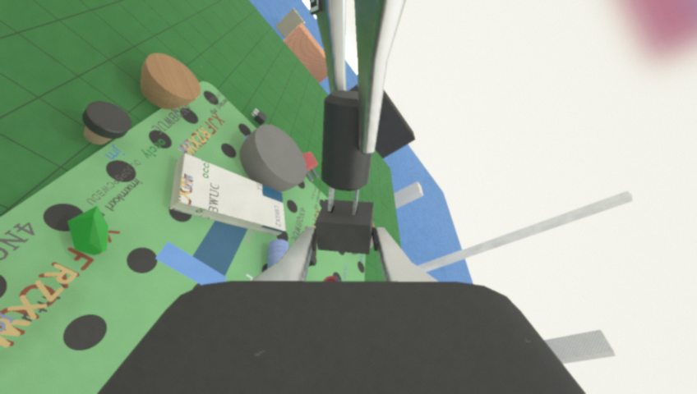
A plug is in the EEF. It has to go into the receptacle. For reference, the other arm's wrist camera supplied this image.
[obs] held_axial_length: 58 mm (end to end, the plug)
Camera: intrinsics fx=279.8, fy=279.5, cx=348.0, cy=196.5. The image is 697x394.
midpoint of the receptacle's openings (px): (343, 209)
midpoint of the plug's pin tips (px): (342, 210)
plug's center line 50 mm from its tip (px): (350, 113)
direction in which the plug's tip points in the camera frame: [-0.08, 0.87, 0.48]
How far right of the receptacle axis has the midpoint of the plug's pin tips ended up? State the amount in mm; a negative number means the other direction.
-0.4
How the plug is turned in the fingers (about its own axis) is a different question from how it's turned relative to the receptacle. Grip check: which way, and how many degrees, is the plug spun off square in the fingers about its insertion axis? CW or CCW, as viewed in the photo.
CW 28.3°
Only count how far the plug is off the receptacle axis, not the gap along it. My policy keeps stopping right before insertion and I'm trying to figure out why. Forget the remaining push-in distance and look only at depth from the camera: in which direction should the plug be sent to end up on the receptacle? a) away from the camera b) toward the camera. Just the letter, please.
a
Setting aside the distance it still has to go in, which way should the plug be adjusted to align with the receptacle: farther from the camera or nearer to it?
Farther
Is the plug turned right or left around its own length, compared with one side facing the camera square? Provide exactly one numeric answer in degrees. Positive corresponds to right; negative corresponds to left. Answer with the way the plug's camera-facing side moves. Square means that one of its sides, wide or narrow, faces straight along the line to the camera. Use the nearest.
-7.2
